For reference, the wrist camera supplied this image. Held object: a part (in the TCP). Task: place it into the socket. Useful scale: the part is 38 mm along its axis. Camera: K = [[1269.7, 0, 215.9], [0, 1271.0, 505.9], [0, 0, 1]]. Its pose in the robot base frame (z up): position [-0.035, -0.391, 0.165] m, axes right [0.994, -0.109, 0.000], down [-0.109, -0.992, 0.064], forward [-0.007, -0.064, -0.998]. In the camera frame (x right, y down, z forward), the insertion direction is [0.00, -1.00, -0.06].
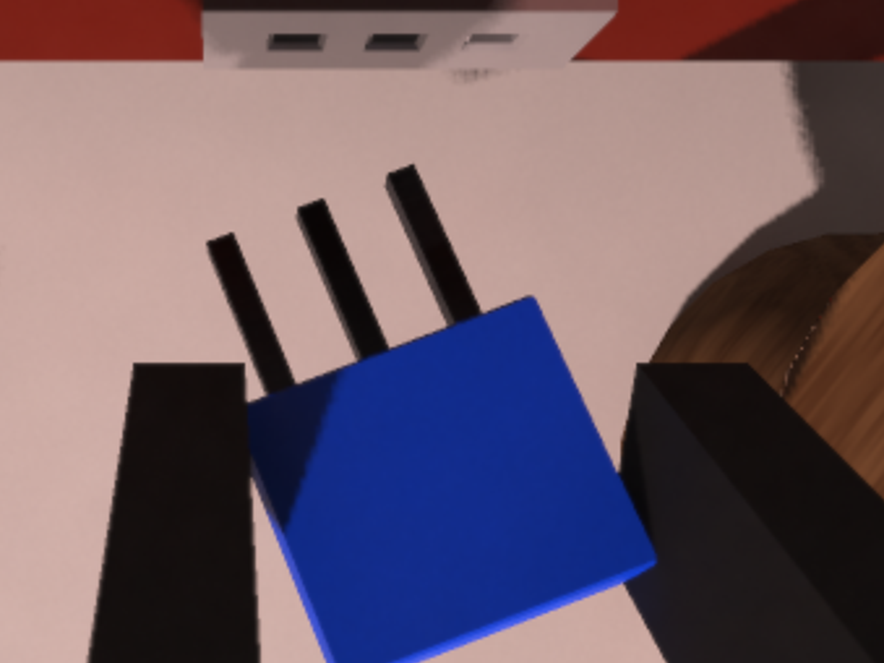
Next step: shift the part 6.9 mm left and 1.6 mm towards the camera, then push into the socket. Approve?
No. That move goes the wrong way. Swing the part's tail end 22° left and 15° away from the camera, pivoting on its tip. Move the part 6.9 mm right and 1.6 mm towards the camera. Then push it straight in.
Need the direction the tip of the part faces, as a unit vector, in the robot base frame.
[-0.26, 0.93, -0.28]
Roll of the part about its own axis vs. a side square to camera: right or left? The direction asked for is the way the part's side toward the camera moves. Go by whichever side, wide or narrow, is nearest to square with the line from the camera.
right
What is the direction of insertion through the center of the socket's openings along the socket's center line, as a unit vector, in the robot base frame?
[0.11, 0.99, 0.00]
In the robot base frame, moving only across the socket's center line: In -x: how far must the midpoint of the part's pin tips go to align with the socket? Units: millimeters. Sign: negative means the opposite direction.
-6.6
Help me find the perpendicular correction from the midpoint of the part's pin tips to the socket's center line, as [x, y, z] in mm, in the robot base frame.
[6.6, -0.7, 2.3]
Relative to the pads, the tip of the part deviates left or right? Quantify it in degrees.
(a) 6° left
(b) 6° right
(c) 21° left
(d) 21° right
c
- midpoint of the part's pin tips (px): (310, 209)
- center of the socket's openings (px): (395, 42)
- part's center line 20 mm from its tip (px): (403, 424)
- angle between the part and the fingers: 52°
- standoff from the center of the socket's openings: 12.9 mm
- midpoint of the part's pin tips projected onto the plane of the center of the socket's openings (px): (310, 50)
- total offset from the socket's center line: 7.1 mm
